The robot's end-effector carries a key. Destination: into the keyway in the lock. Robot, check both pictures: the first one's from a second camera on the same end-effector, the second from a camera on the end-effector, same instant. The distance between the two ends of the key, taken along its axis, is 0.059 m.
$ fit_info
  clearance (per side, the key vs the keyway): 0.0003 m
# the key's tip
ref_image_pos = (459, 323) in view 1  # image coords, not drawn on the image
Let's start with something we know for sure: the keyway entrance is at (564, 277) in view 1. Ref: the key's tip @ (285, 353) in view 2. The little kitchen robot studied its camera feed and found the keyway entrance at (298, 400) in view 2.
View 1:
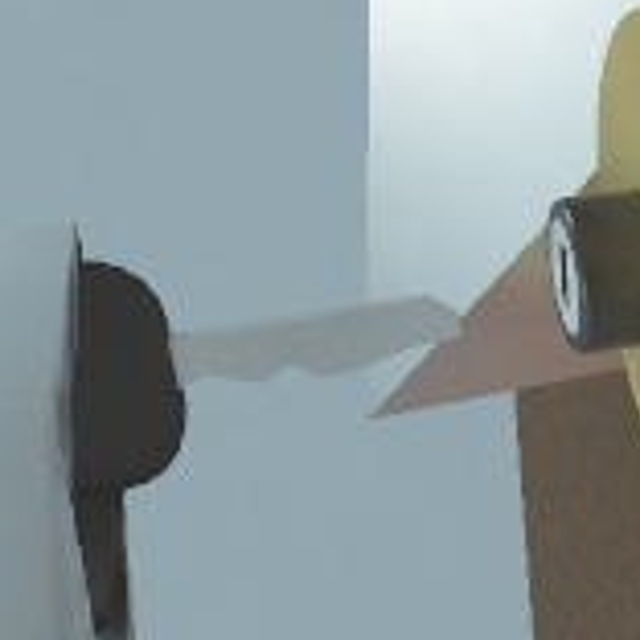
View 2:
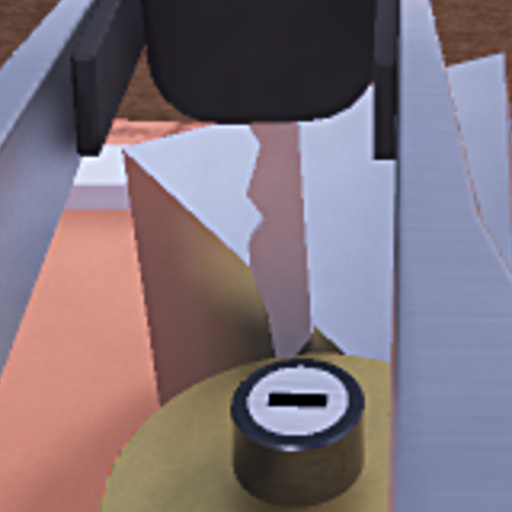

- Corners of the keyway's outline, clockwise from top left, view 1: (560, 240), (565, 249), (569, 313), (563, 303)
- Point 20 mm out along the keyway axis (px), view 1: (388, 300)
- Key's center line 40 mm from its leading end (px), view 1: (103, 377)
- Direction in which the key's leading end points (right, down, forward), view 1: [0.98, -0.16, -0.14]
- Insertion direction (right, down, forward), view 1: [0.99, -0.13, -0.05]
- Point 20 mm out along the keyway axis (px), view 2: (296, 271)
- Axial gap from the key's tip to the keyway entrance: 13 mm
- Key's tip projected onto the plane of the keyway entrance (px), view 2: (287, 439)
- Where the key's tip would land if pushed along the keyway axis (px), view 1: (581, 307)
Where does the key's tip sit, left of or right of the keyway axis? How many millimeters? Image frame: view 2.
Left, 1 mm
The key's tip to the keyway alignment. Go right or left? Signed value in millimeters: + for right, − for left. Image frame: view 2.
1
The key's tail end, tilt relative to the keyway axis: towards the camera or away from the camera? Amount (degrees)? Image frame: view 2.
Away, 5 degrees
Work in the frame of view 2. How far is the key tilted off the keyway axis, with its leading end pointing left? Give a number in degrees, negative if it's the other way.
-3
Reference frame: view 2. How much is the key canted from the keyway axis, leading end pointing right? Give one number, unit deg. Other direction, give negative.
3
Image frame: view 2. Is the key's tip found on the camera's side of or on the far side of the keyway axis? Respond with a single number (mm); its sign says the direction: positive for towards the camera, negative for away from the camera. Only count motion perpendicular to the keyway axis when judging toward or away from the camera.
7
